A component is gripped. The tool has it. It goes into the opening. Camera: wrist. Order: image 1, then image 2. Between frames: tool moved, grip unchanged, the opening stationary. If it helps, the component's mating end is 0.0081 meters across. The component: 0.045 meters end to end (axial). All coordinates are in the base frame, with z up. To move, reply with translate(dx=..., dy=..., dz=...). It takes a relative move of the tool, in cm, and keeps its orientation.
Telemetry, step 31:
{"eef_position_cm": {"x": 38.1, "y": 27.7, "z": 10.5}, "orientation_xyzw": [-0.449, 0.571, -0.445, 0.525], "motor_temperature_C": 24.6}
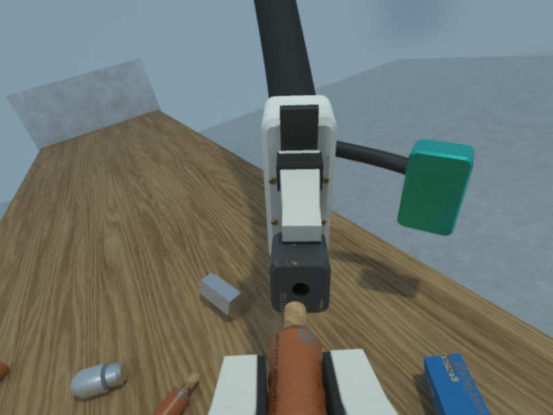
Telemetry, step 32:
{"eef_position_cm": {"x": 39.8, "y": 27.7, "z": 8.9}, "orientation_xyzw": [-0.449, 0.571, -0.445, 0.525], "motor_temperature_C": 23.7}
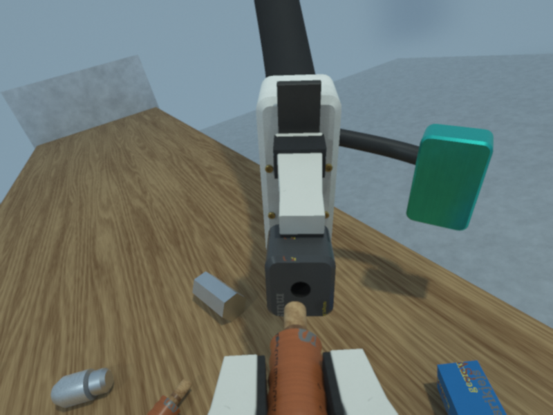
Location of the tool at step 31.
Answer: {"x": 38.1, "y": 27.7, "z": 10.5}
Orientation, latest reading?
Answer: [-0.449, 0.571, -0.445, 0.525]
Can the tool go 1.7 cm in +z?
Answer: translate(dx=0.0, dy=0.0, dz=1.7)
